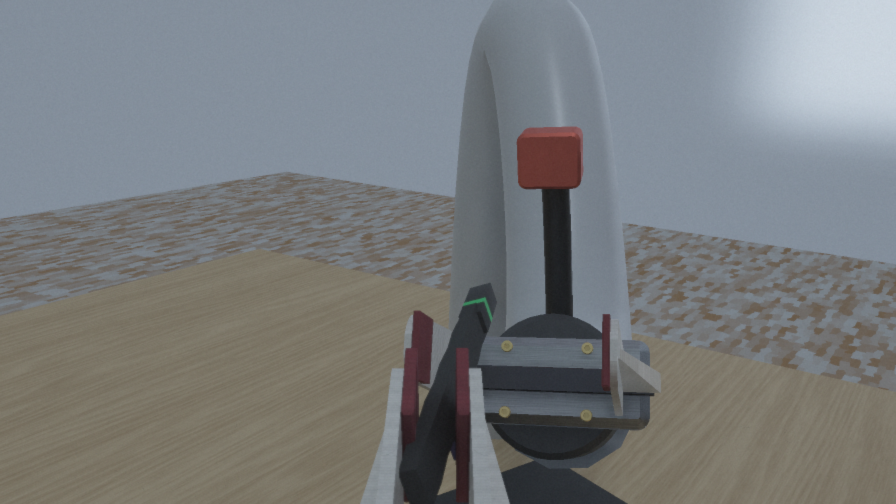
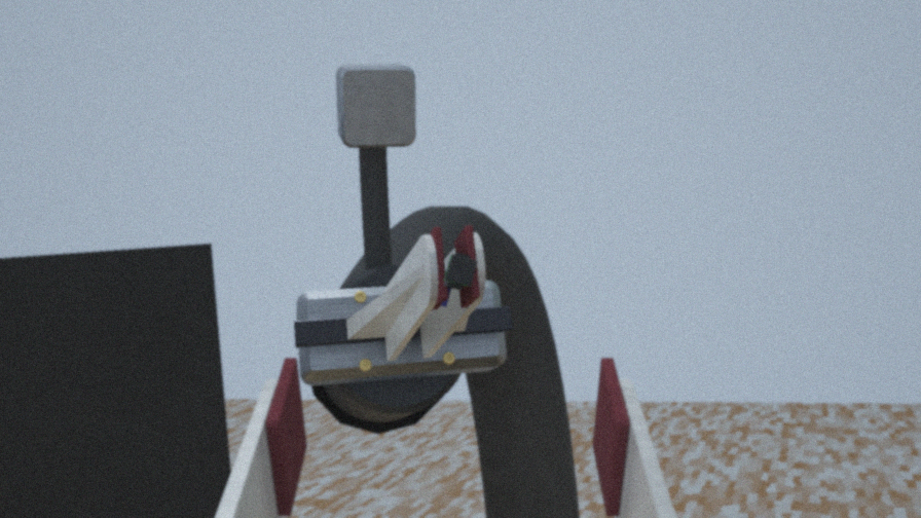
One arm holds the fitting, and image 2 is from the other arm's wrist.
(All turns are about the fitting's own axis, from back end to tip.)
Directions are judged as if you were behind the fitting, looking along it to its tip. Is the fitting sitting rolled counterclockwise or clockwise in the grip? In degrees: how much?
19 degrees counterclockwise
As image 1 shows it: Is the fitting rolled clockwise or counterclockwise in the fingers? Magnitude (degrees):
19 degrees counterclockwise
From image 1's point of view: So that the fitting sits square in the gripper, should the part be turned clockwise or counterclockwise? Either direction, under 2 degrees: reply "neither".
Clockwise
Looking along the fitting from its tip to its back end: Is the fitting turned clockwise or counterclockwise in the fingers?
Clockwise
